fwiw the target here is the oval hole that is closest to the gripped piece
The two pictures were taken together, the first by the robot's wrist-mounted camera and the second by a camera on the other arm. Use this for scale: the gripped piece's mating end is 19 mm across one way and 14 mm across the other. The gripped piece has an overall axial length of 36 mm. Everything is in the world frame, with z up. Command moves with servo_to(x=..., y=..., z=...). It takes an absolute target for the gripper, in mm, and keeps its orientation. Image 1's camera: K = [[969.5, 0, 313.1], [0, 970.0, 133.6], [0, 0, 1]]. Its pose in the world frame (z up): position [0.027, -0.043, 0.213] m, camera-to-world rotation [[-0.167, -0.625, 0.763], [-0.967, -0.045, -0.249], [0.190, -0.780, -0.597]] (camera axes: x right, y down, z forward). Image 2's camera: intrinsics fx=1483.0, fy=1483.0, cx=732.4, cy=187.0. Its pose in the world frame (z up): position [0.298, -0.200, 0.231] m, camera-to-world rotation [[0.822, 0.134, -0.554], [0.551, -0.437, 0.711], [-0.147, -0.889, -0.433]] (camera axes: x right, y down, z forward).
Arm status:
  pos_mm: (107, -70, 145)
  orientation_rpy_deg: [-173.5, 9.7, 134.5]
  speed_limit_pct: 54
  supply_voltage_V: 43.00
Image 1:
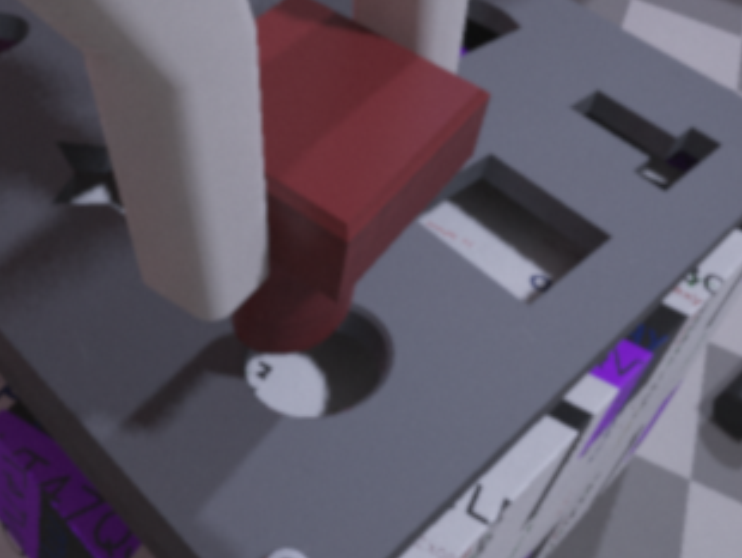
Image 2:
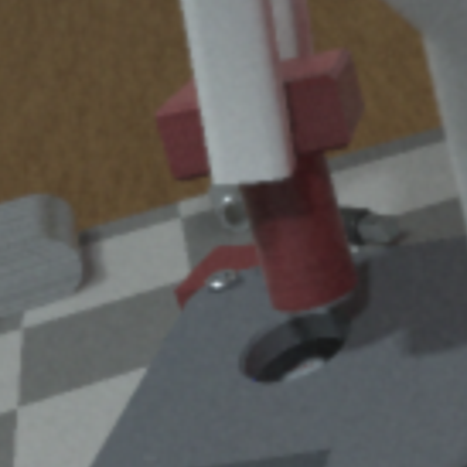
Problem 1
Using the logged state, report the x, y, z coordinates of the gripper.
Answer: (107, -70, 145)
